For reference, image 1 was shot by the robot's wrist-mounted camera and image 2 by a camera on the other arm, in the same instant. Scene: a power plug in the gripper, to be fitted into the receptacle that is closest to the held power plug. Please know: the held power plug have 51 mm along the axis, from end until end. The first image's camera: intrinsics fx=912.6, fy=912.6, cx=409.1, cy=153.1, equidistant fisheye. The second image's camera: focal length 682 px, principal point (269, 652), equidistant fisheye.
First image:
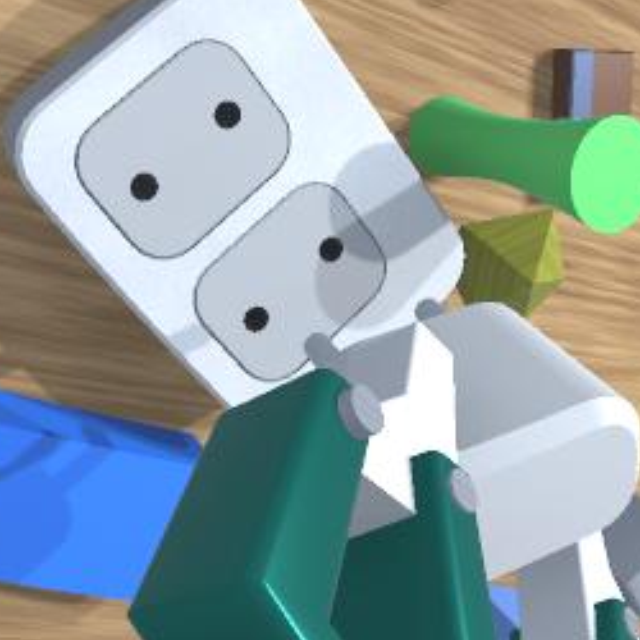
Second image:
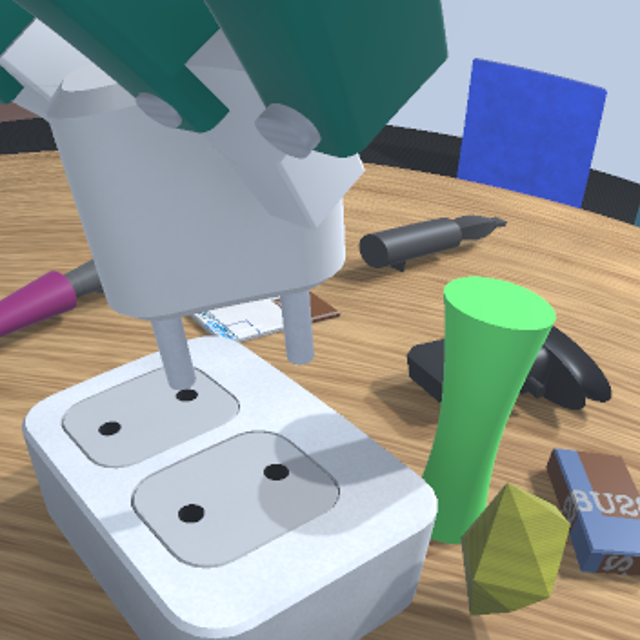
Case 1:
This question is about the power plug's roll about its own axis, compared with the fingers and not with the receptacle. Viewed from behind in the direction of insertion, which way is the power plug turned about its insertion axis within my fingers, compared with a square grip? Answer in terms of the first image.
Clockwise
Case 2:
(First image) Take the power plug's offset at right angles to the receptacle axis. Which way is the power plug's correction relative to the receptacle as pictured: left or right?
Left
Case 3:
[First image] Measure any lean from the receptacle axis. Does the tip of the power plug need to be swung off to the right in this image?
No.
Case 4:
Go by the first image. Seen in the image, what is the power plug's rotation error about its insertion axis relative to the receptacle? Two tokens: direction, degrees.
clockwise 25
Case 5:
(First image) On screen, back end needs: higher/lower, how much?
Higher, 7°
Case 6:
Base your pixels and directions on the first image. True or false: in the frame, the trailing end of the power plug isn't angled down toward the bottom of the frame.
False
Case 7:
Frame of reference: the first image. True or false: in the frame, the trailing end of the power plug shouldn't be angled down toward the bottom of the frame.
True
